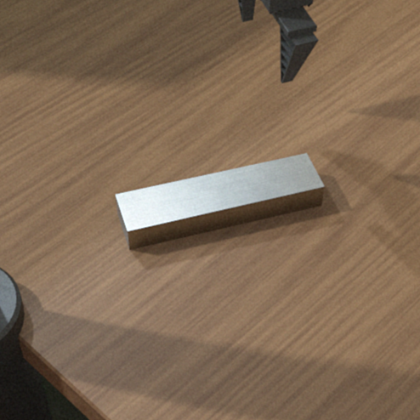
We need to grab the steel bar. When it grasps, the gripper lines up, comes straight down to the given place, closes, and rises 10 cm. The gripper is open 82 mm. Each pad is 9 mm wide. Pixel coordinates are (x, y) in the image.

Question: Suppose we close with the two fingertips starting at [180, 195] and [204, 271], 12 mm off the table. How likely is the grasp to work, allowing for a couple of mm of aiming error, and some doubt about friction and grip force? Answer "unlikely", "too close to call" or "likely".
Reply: unlikely
